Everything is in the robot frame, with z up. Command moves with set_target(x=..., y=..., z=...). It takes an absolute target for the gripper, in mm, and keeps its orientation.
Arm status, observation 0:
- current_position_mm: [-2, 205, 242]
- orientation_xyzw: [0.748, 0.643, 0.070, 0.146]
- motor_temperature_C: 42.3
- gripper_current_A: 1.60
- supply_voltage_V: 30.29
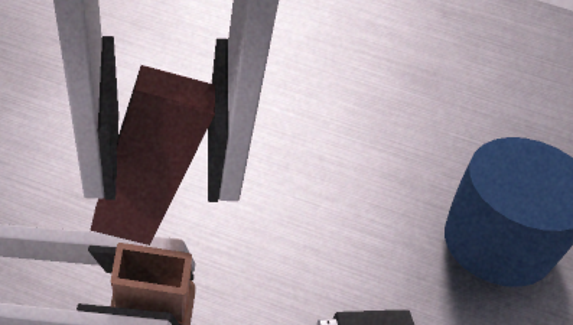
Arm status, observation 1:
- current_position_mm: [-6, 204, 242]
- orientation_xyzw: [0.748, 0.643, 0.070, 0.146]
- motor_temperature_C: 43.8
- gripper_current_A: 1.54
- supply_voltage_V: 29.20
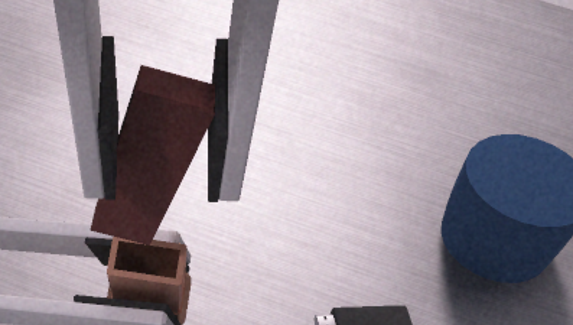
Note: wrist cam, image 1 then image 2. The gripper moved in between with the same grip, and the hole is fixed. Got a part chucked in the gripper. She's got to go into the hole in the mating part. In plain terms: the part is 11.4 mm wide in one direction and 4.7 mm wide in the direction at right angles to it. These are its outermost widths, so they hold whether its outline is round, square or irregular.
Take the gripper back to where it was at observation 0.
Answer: set_target(x=-2, y=205, z=242)
